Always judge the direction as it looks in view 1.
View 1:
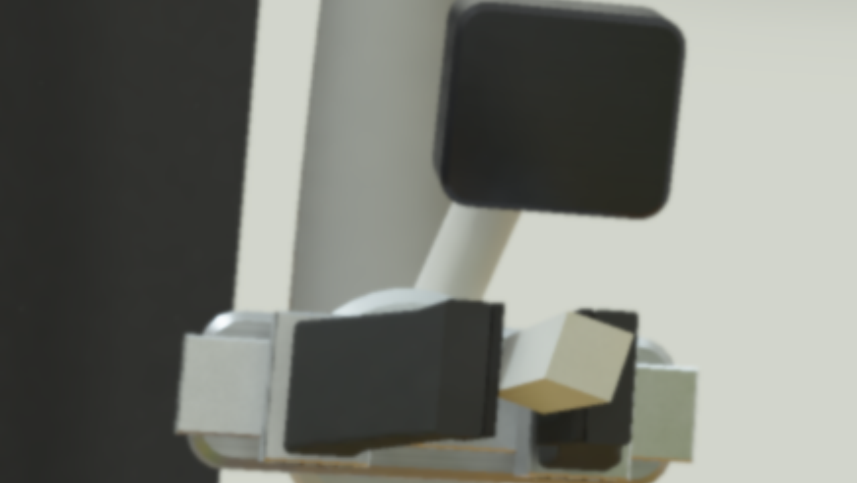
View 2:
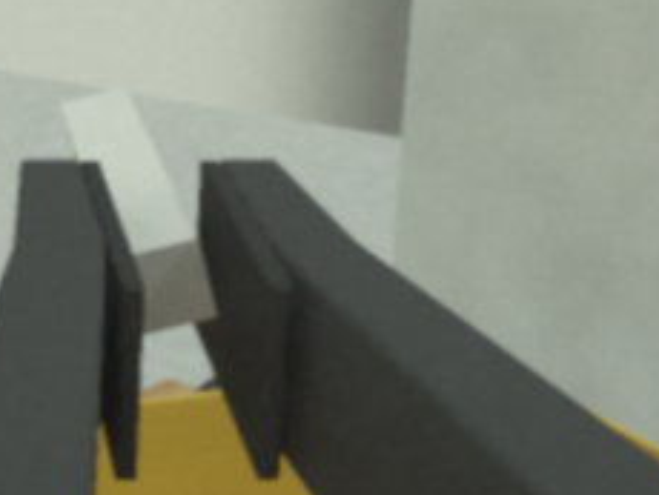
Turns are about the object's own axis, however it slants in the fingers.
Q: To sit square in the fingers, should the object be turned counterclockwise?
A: yes

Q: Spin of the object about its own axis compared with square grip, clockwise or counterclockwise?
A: clockwise
